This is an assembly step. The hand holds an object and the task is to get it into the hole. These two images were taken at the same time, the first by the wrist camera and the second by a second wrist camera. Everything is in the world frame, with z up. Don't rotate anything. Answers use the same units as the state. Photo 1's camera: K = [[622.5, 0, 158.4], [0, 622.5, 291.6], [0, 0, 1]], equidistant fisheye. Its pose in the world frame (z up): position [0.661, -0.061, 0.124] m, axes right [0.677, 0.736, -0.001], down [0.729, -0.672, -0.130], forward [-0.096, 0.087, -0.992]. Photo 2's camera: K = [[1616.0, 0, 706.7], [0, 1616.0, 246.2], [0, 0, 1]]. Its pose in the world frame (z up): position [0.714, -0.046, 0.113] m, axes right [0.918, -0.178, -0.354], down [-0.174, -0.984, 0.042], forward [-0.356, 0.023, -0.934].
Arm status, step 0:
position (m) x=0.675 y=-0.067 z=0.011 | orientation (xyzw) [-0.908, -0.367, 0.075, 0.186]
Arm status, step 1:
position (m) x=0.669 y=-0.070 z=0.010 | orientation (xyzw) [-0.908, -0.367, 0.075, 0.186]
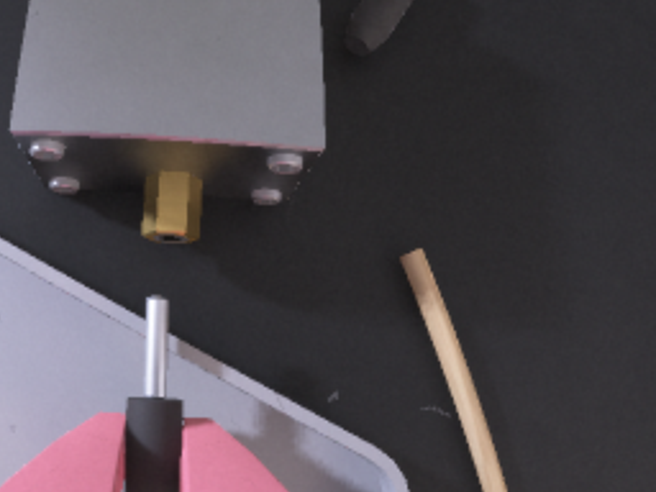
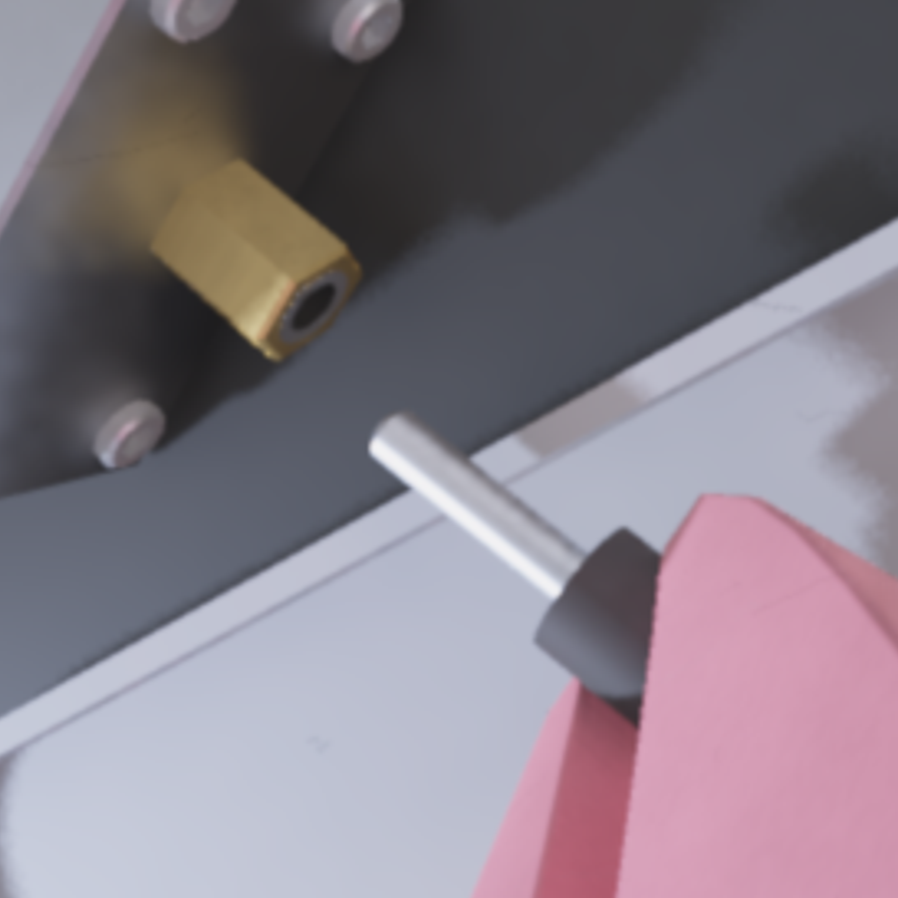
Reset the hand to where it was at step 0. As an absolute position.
x=0.675 y=-0.067 z=0.011
